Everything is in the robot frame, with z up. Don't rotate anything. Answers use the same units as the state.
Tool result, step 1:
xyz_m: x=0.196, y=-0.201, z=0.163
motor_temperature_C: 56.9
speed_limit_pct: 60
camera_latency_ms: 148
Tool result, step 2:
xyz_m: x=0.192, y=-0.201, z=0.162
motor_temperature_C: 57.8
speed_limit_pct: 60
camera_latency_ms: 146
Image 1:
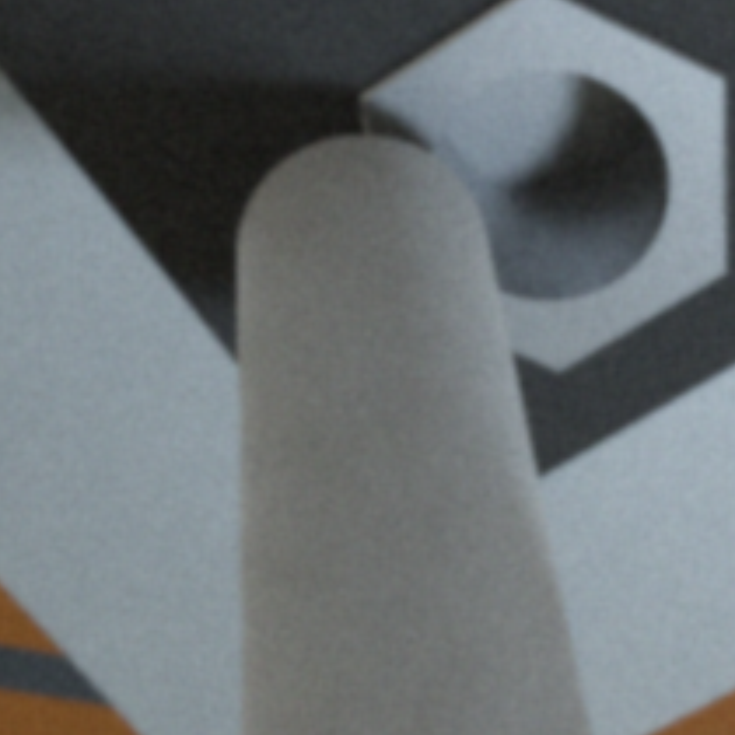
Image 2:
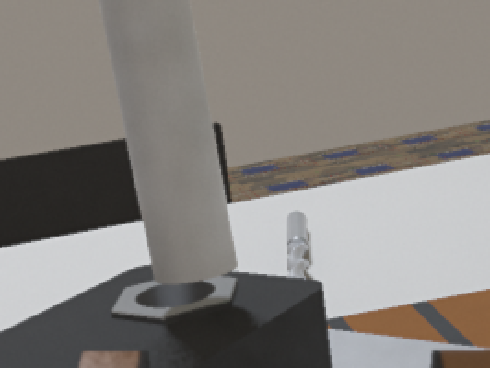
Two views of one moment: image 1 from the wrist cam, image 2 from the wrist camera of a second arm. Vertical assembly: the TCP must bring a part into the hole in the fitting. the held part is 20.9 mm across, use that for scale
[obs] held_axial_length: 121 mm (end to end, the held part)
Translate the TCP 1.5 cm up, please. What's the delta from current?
x=0.000, y=0.000, z=0.015

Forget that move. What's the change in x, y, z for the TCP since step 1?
x=-0.004, y=0.000, z=-0.001

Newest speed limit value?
60%
